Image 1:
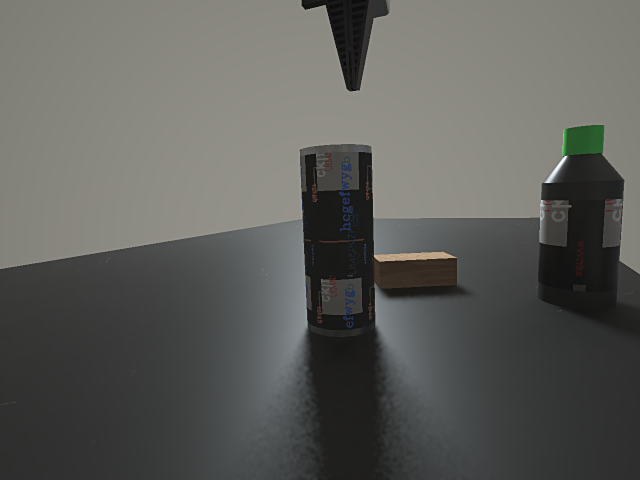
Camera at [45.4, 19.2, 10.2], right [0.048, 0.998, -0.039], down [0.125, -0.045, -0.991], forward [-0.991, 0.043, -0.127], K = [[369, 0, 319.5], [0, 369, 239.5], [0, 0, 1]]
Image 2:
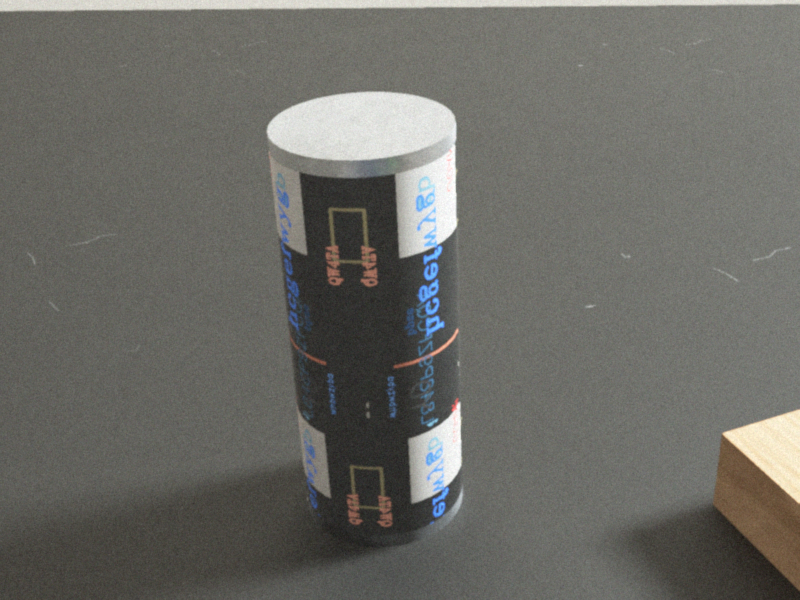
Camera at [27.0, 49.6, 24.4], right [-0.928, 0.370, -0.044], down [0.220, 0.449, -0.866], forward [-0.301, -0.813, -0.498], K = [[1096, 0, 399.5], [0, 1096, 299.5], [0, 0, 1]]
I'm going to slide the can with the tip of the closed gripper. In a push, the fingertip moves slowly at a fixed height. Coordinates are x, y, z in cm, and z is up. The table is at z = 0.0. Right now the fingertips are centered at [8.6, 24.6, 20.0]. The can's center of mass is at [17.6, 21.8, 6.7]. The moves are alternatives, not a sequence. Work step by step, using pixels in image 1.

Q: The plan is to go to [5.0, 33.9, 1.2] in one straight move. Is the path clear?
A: Path of the gripper's tip: [353, 89] to [435, 269]
Height above the table: 20.0 cm to 1.2 cm
After 19.3 cm, a finger hits the block at [428, 255].
Answer: No

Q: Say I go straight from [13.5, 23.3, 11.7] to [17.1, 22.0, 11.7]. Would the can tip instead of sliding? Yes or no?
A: Center of mass: [338, 239]
Path: [349, 174] to [337, 173]
The push is 11.7 cm up, and the edge of the base is 2.6 cm past the center of mass.
Tipping takes table friction over about 0.2, and most tables have more.
Answer: Yes

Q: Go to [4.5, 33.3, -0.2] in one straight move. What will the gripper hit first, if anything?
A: Path of the gripper's tip: [353, 89] to [428, 280]
Height above the table: 20.0 cm to -0.2 cm
After 18.9 cm, a finger hits the block at [418, 255].
Answer: The block
